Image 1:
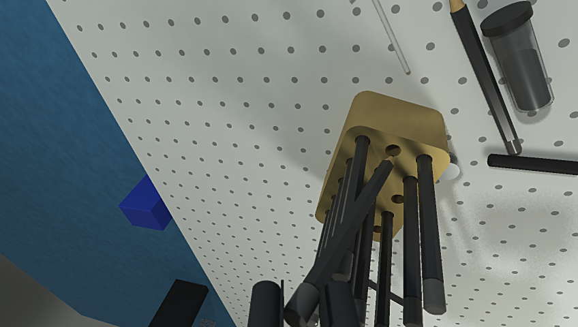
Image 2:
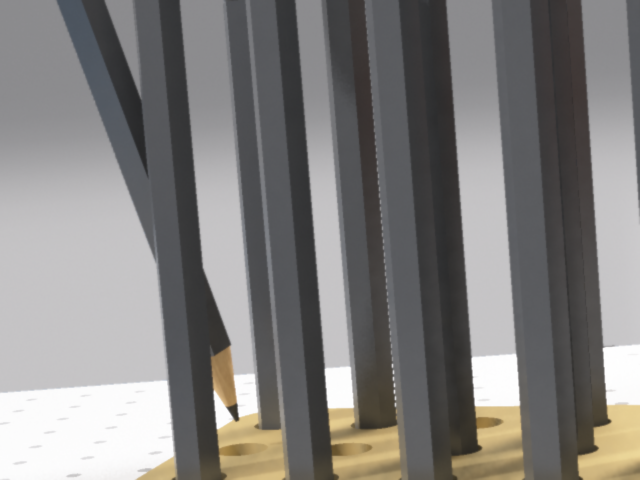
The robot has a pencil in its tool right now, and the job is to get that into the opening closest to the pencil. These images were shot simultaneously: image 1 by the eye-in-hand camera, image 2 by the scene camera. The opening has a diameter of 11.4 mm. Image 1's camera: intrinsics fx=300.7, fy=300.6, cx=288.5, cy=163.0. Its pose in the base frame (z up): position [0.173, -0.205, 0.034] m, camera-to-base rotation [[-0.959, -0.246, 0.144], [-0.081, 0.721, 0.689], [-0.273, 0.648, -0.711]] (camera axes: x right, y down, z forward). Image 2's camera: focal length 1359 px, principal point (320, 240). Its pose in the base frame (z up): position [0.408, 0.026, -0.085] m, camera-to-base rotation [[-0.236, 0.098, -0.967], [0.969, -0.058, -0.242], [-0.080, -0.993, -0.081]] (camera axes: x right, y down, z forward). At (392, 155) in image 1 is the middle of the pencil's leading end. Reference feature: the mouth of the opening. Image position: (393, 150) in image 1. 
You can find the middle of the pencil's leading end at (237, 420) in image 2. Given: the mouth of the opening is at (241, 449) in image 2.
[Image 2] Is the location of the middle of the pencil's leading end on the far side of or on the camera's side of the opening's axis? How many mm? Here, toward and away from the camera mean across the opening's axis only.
0.1 mm to the far side
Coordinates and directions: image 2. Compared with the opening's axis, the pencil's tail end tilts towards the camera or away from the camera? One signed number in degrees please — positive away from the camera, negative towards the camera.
-12
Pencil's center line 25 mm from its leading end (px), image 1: (383, 170)
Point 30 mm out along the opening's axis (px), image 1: (391, 178)
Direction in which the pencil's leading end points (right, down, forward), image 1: [0.50, -0.42, 0.75]
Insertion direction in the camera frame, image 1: [0.27, -0.65, 0.71]
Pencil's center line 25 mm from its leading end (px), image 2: (198, 317)
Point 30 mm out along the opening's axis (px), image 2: (229, 311)
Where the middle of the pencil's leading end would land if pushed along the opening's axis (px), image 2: (239, 449)
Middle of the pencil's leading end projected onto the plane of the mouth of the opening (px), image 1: (393, 150)
